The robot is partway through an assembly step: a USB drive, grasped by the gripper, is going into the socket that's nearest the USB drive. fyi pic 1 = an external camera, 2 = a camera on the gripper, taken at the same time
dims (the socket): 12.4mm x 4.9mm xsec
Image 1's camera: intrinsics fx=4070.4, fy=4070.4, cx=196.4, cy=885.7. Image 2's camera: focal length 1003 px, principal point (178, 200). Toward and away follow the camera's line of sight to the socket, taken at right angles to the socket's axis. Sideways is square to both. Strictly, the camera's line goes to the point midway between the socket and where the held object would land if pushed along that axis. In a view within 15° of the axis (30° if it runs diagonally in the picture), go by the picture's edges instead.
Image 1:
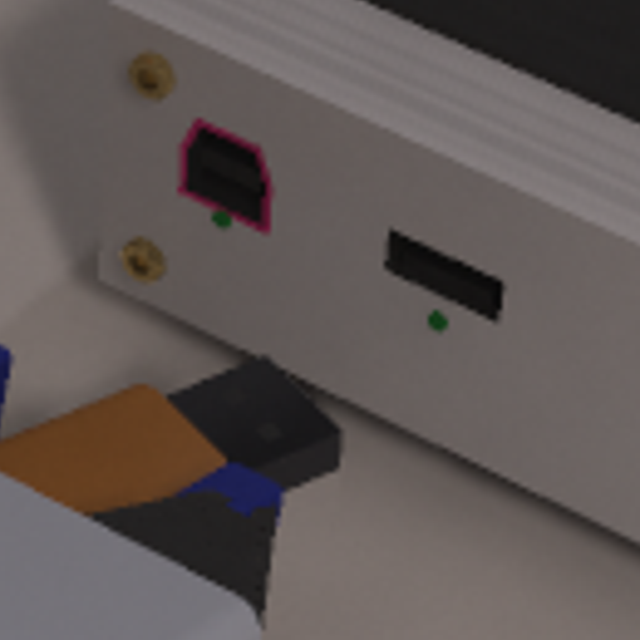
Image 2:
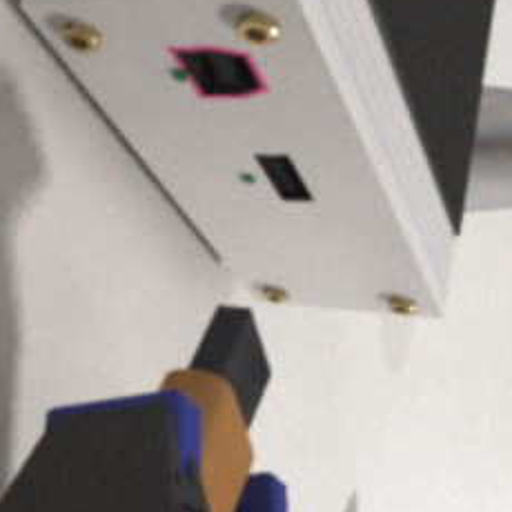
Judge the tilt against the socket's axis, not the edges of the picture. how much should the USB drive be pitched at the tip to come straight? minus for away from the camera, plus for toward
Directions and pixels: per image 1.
-10.7°

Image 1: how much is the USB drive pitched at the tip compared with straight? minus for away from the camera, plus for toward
+10.7°

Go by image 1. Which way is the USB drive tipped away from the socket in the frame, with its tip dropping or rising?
dropping

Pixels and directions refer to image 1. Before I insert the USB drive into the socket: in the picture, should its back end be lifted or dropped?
Dropped

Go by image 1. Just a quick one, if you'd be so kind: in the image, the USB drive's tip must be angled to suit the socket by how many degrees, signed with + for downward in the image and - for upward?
-18.5°
